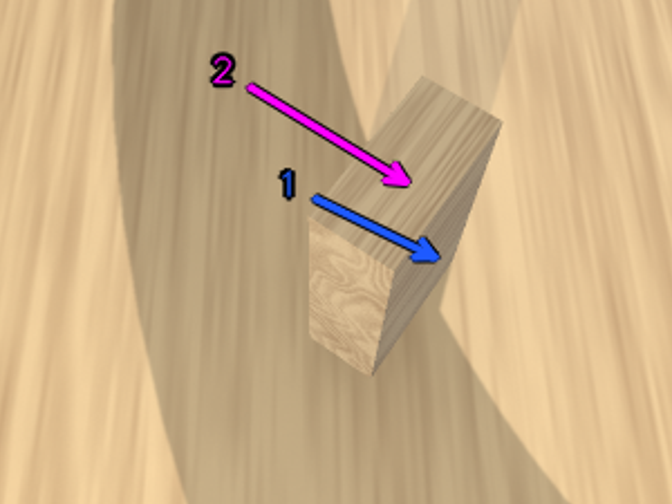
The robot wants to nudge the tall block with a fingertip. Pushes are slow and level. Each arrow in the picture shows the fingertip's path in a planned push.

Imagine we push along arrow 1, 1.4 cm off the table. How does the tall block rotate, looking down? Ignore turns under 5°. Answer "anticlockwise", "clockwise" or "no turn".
clockwise
